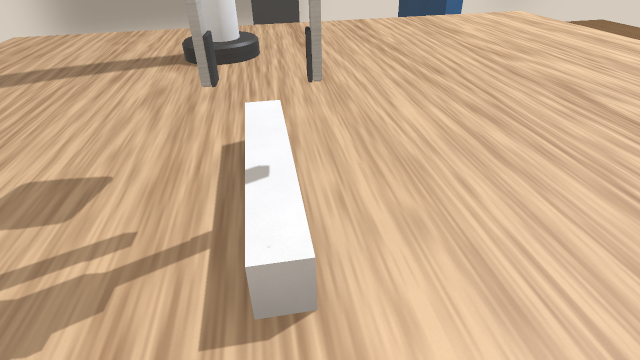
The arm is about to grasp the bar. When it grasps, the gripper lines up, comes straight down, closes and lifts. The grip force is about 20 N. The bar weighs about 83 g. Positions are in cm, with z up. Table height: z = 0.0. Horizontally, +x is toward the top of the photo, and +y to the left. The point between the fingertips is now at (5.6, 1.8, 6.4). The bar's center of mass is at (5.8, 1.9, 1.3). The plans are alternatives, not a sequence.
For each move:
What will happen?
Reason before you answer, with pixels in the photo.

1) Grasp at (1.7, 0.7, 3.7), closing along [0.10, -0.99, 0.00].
Open fingertips: (234, 185) and (335, 178)
Their height above the table: 3.7 cm
Way in: clear.
Between the pads: nothing. They close 1.0 cm short of it.
Answer: The fingers miss it, and close on air.

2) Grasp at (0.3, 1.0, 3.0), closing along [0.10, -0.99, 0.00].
Open fingertips: (219, 222) and (326, 213)
Their height above the table: 3.0 cm
Way in: clear.
Between the pads: nothing. They close 0.4 cm short of it.
Answer: The fingers miss it, and close on air.

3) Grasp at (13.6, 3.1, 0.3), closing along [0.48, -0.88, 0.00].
Open fingertips: (240, 137) and (292, 125)
Their height above the table: 0.3 cm
Way in: clear.
The fingers overlap it by 2.3 cm from their tips.
They meet a corner or a slope.
That's too steep for friction to hold.
Answer: It slips out as the fingers close.

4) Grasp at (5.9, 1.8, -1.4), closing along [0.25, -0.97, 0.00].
Open fingertips: (242, 224) and (312, 212)
Their height above the table: -1.4 cm
Way in: a finger hits the table at (312, 187).
Answer: A finger hits the table on the way in.

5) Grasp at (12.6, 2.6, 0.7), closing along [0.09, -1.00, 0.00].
Open fingertips: (243, 133) and (301, 129)
Their height above the table: 0.7 cm
Way in: clear.
The fingers overlap it by 1.9 cm from their tips.
Width at the pads: 2.3 cm
Once gripped, the pads press on it head-on.
Weight: about 83 g
Center of mass: (271, 177), 6.9 cm horizontally from the middle of where it's gripped
The pads can hold that.
Answer: It's held firmly, and lifts cleanly.
